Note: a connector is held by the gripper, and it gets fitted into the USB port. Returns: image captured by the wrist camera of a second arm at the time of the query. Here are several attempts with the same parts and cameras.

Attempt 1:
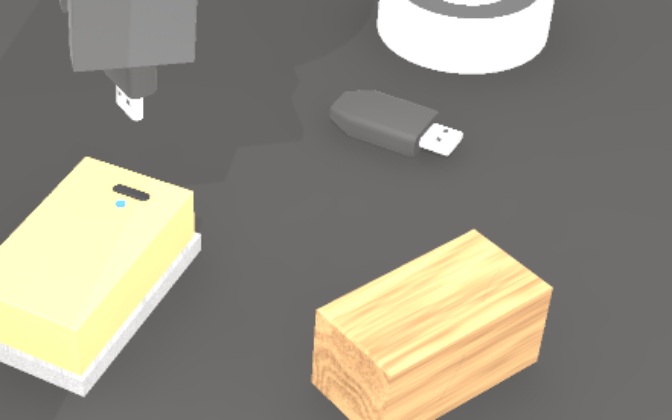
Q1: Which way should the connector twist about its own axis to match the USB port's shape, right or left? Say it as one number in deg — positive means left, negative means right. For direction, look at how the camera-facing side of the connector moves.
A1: -32.1
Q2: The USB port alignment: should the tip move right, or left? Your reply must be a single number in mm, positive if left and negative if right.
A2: +0.6
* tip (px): (130, 110)
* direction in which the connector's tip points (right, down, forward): [0.05, 0.78, 0.62]

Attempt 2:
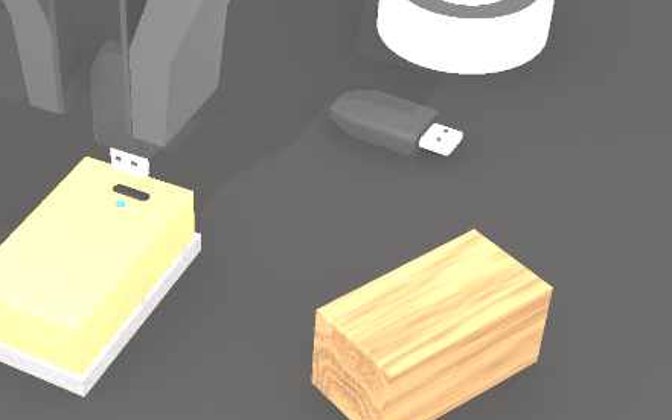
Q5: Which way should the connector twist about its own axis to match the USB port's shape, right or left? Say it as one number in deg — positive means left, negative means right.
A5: 0.0
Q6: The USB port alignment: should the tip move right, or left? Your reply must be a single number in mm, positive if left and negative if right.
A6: 0.0
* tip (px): (130, 170)
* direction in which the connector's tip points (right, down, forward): [0.07, 0.77, 0.63]

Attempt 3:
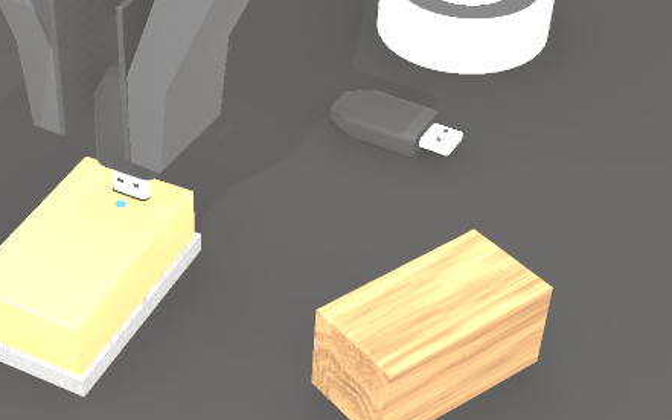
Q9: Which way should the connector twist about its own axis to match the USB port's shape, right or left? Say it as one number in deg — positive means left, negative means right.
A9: 0.0
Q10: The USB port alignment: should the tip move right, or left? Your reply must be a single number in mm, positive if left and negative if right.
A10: +0.1
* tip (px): (131, 191)
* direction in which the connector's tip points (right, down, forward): [0.06, 0.77, 0.64]

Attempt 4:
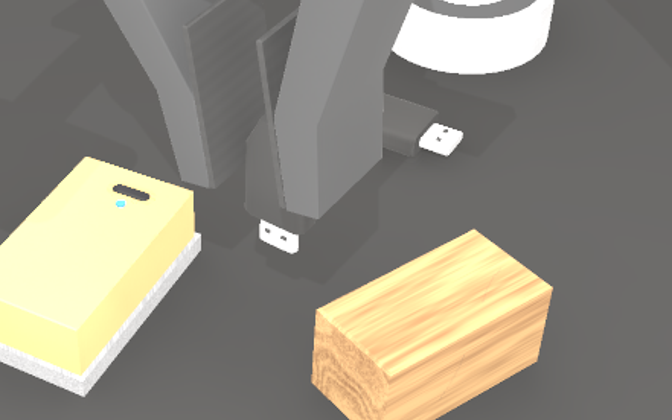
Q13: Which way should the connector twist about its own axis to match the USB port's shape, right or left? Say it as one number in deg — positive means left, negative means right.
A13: -8.3
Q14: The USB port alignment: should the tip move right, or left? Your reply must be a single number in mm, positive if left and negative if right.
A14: +29.2
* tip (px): (278, 243)
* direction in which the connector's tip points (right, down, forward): [0.07, 0.77, 0.63]

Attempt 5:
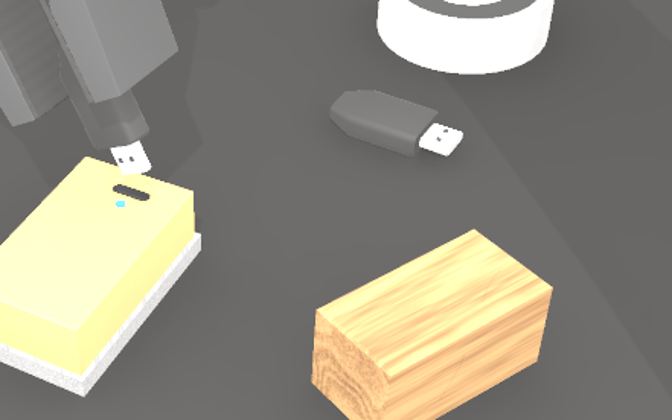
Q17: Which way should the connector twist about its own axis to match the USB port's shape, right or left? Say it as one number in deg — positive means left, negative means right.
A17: -12.0
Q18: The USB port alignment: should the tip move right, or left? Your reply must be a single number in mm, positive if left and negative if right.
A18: +1.4
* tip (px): (137, 171)
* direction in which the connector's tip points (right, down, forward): [0.43, 0.87, 0.24]

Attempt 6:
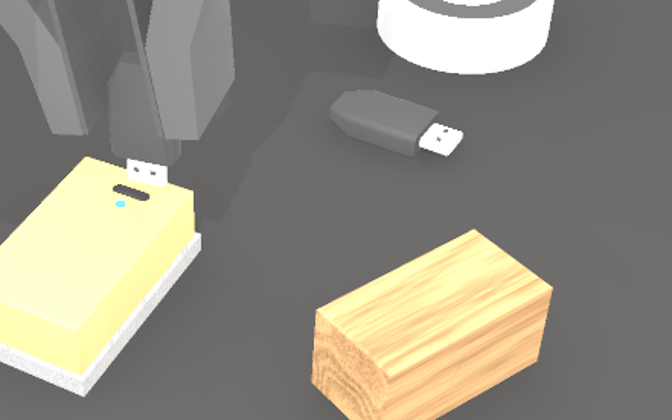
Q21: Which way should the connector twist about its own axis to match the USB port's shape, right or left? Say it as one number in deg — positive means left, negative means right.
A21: +8.9
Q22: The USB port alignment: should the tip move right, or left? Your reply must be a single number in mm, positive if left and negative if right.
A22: +3.4
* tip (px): (147, 180)
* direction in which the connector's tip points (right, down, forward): [0.07, 0.77, 0.63]

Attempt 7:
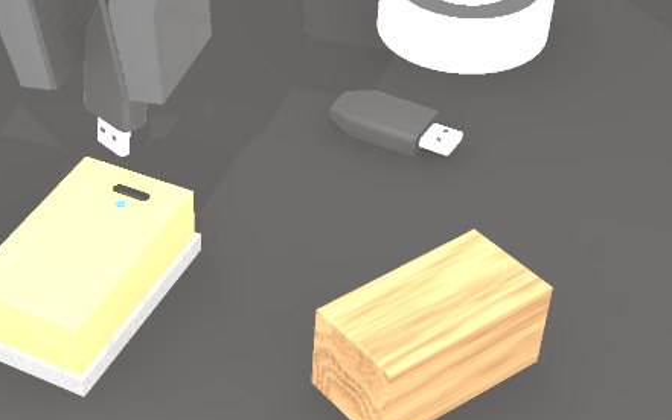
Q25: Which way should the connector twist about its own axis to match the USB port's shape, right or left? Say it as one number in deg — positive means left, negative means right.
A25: -21.4
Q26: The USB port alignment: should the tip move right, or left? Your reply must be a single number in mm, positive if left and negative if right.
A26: -3.1
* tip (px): (113, 146)
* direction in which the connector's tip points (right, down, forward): [-0.02, 0.83, 0.56]

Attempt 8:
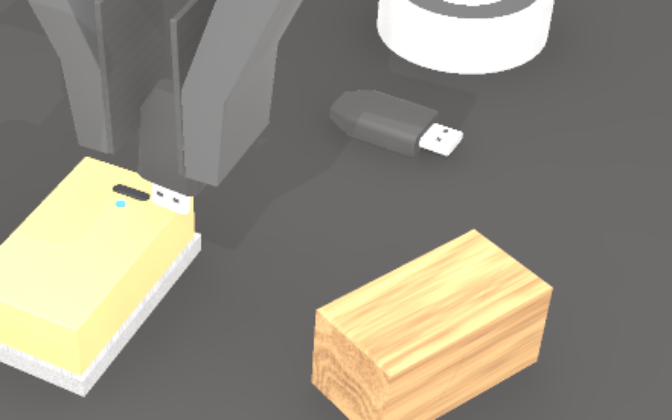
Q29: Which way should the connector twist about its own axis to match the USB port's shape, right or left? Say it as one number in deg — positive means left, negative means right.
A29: 0.0
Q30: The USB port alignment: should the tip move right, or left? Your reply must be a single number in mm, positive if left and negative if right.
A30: +7.8
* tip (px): (170, 206)
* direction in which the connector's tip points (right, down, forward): [0.00, 0.76, 0.65]
